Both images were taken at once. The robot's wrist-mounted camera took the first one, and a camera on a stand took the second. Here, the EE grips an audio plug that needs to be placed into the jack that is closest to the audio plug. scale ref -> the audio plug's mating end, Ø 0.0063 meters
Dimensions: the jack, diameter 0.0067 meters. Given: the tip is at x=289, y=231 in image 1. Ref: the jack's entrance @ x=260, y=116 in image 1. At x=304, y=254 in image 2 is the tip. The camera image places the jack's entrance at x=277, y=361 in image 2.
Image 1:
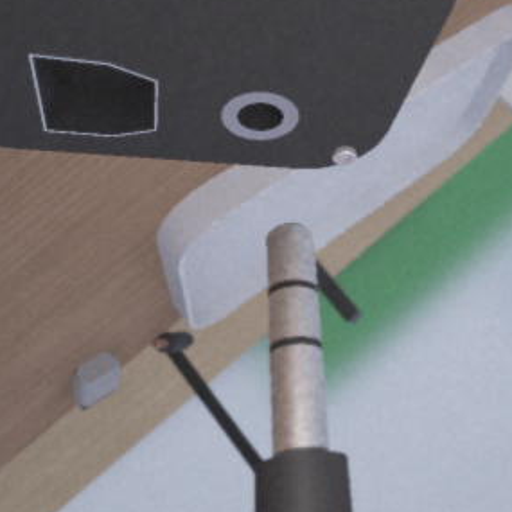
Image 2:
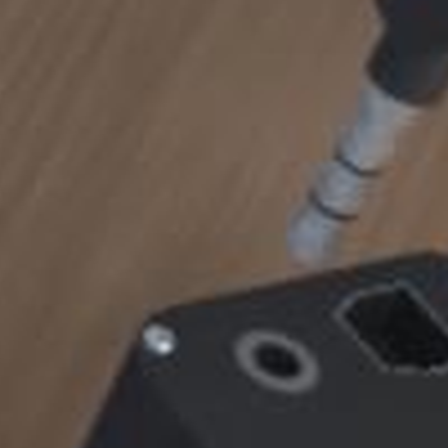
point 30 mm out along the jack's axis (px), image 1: x=266, y=308
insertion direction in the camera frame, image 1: [-0.12, -0.86, 0.50]
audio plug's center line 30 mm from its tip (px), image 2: x=404, y=79
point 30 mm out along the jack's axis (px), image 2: x=365, y=185
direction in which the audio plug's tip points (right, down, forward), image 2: [-0.47, 0.74, 0.48]
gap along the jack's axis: 18.3 mm
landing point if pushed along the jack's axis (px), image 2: x=250, y=360
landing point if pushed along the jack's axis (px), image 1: x=283, y=123
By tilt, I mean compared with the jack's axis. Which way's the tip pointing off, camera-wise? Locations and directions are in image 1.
Away from the camera.
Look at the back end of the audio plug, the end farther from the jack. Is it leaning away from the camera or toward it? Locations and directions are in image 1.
Toward it
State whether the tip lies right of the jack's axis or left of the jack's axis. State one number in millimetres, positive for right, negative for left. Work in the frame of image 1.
+3.3
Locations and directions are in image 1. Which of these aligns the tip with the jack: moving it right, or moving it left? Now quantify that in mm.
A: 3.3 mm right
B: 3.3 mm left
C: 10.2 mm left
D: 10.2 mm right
B
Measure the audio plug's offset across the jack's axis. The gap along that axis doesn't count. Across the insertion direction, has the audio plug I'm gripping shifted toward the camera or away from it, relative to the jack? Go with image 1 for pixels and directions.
It has shifted away from the camera.
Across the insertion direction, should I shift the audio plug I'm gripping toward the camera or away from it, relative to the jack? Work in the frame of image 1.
I should shift it toward the camera.
